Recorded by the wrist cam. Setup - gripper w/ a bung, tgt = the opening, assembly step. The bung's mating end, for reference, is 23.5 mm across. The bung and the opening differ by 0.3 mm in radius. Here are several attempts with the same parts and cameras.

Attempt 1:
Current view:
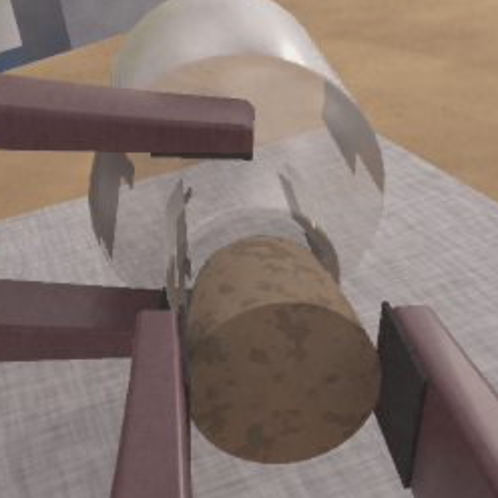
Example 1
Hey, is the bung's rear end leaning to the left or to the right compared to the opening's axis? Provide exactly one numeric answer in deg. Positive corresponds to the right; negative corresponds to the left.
+1.1

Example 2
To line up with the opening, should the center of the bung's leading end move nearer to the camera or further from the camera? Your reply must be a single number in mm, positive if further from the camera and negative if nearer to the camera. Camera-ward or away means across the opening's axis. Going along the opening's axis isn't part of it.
+2

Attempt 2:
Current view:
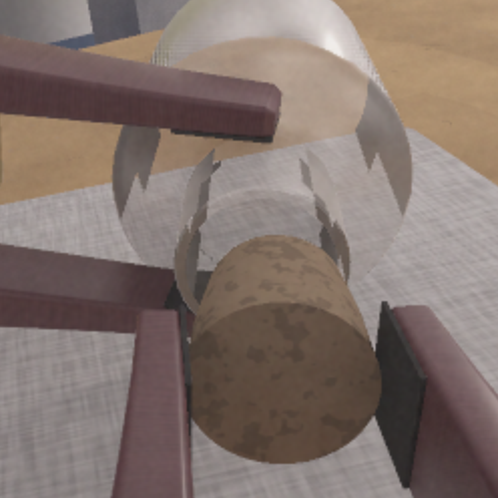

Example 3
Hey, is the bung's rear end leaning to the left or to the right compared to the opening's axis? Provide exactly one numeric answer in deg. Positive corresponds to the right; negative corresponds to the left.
0.0

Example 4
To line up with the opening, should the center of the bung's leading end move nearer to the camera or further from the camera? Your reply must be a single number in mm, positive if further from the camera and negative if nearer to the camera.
0

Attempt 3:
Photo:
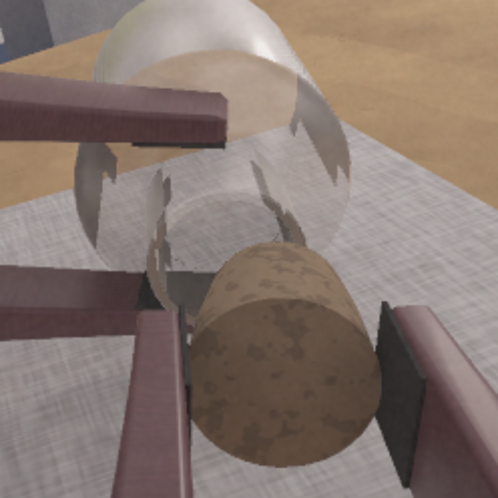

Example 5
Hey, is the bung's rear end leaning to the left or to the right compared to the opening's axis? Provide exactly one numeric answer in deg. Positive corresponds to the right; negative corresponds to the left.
-5.8

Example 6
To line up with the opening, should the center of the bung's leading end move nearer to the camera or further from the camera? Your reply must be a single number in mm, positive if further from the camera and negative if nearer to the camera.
+2

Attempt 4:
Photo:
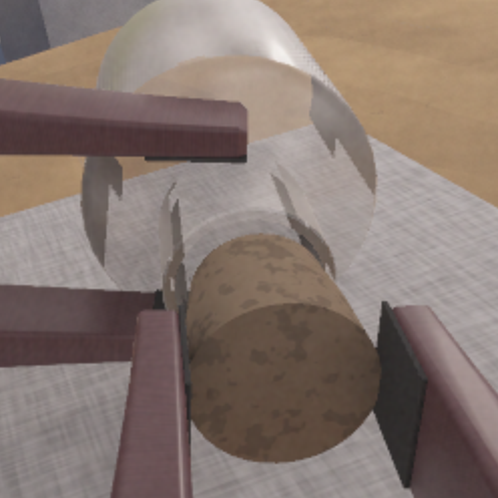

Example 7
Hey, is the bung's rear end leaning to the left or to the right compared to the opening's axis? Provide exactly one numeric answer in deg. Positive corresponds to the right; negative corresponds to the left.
+0.7

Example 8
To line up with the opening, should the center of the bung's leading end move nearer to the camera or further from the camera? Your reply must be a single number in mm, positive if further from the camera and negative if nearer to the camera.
+3

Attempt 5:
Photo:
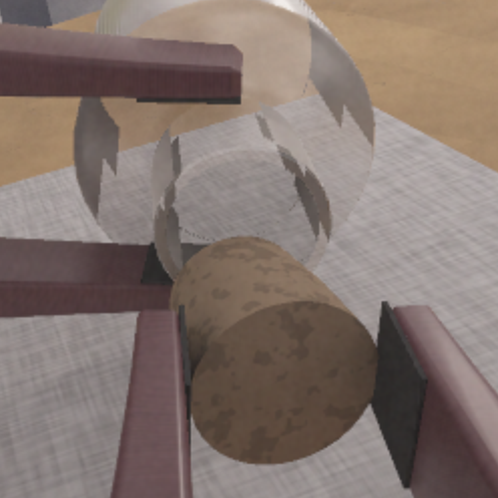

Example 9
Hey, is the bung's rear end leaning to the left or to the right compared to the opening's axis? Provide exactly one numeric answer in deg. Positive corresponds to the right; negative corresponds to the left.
+9.8

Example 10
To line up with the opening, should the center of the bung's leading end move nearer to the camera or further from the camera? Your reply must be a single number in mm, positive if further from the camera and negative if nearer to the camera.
-6

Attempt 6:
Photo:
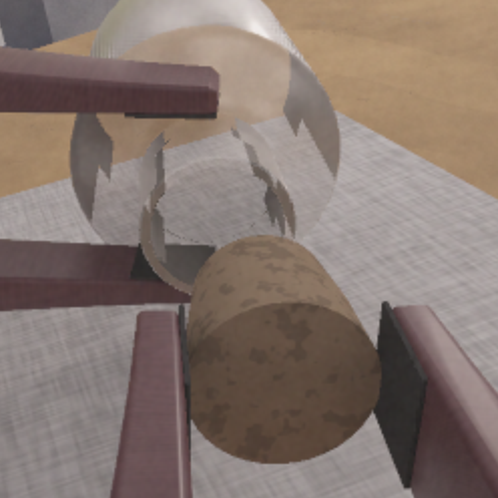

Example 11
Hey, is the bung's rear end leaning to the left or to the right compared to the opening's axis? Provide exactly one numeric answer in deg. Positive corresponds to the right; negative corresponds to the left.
0.0

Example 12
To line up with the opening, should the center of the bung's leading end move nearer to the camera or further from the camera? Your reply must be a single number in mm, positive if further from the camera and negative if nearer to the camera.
0

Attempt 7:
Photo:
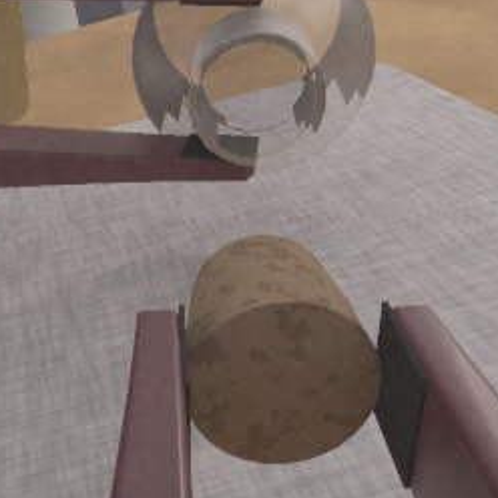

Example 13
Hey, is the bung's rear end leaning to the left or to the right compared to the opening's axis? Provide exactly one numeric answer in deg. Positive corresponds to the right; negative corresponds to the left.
+5.1

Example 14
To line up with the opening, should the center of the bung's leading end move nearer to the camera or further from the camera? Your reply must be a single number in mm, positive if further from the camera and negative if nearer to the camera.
-13

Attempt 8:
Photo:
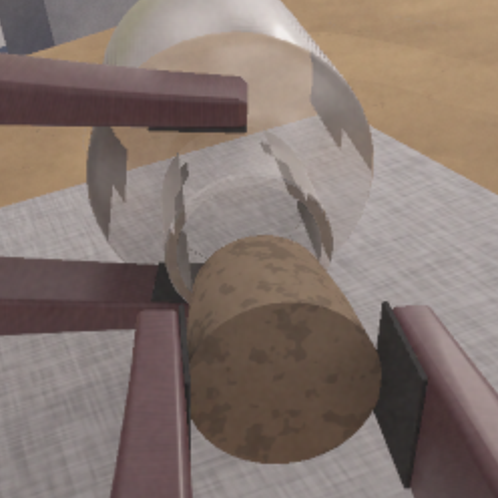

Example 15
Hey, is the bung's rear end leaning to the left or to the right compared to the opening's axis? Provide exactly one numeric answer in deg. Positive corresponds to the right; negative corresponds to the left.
0.0

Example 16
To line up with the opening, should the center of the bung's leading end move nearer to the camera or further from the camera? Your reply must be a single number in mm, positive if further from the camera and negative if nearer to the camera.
0
